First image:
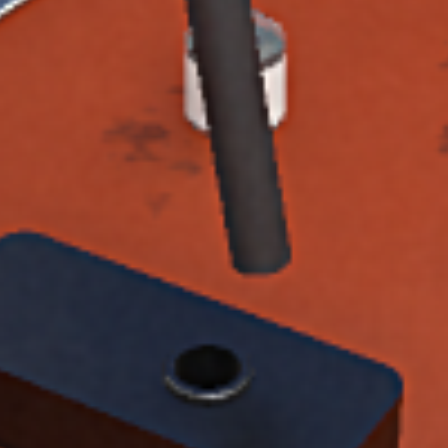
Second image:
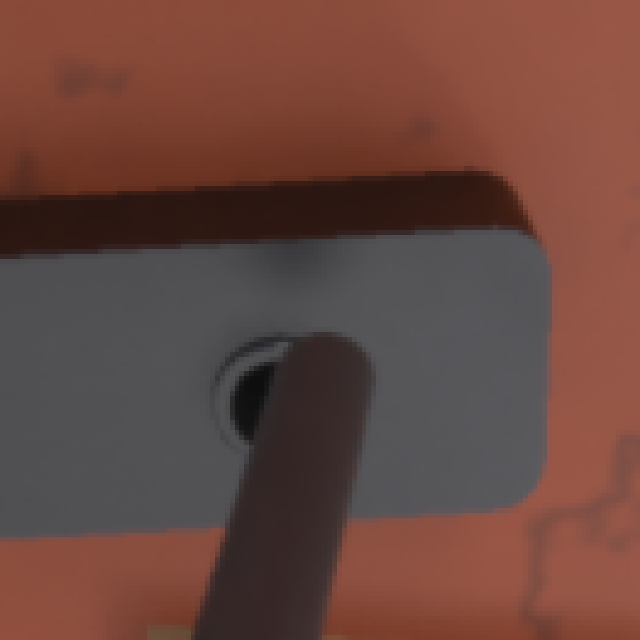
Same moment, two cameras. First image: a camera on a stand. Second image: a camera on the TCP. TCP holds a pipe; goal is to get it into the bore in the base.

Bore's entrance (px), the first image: [207, 367]
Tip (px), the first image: [261, 260]
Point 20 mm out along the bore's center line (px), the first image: [207, 279]
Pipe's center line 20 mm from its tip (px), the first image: [245, 162]
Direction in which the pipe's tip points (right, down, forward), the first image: [0.12, 0.86, 0.50]
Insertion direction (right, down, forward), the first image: [-0.04, 0.80, 0.59]
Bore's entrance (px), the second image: [279, 406]
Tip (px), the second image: [325, 378]
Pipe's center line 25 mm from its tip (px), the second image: [297, 484]
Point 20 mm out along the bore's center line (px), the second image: [291, 484]
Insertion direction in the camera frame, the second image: [0.00, -0.49, 0.87]
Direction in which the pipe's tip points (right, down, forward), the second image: [0.19, -0.48, 0.86]
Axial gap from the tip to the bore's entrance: 18.2 mm
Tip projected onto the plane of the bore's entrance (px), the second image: [312, 312]
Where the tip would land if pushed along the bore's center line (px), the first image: [260, 338]
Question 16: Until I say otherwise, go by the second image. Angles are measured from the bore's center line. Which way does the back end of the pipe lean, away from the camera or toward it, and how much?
Toward the camera, 2.2 degrees.
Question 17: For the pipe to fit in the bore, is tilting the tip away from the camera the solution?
No
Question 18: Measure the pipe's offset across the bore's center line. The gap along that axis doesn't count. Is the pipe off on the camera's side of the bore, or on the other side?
the camera's side
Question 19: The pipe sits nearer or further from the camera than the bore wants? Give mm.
Nearer, 11.1 mm.
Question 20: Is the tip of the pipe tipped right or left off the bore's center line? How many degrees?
10.7 deg right
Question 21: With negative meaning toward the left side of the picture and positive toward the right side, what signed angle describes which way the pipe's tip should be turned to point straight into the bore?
-10.7°
